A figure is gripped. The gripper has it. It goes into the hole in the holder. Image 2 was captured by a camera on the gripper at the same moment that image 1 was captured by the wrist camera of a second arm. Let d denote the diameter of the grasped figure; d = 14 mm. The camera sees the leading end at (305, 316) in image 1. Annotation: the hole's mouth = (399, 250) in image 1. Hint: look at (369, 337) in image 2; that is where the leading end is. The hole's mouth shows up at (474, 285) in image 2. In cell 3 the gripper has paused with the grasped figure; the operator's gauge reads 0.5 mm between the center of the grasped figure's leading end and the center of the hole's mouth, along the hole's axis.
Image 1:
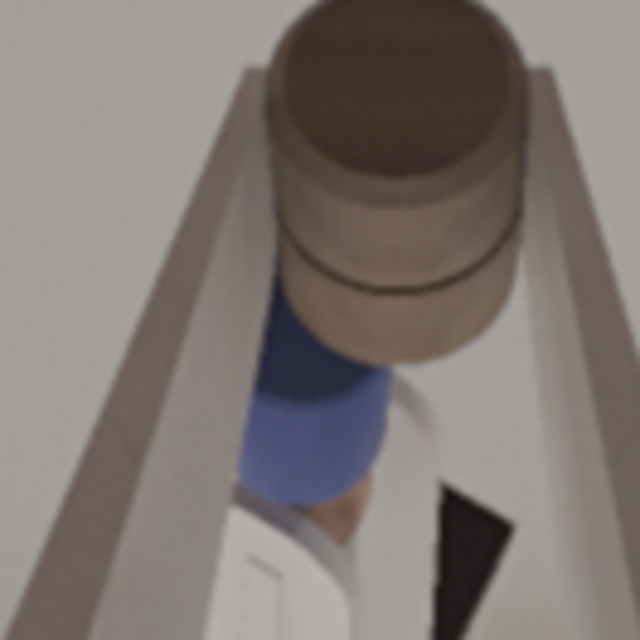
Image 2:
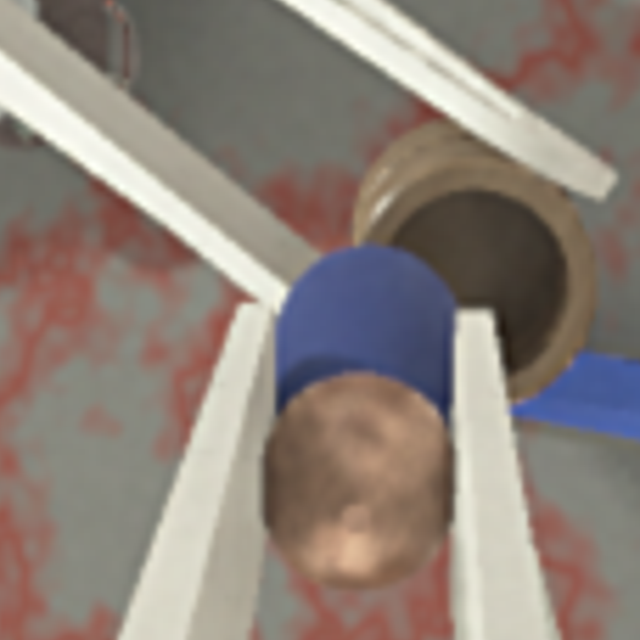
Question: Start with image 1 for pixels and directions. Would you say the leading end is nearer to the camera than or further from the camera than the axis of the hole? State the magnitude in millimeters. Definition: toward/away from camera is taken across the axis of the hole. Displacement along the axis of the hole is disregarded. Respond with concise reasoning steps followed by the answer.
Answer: Image 1: leading end at (305, 316), hole at (399, 250)
Image 2: leading end at (369, 337), hole at (474, 285)
Let g be the gap along the axis, d the offset away from image 1's camera, and s the offset to the right in image 1
s ≈ -7.5 mm
In image 1 it looks 4.5 mm out along the axis: 0.48 g - 0.88 d - 0.04 s = 4.5
In image 2 it looks 2.1 mm out along the axis: 0.21 g + 0.7 d - 0.68 s = 2.1
Solving: g = 0.6 mm, d = -4.5 mm
=> nearer, 4.5 mm
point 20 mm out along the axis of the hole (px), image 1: (402, 371)
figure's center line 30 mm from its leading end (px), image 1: (300, 481)
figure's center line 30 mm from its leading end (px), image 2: (358, 481)
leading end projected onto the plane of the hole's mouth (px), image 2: (369, 335)
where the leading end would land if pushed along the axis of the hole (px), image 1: (305, 313)
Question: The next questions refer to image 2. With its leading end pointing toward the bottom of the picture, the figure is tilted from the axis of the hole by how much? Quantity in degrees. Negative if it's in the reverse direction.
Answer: -3
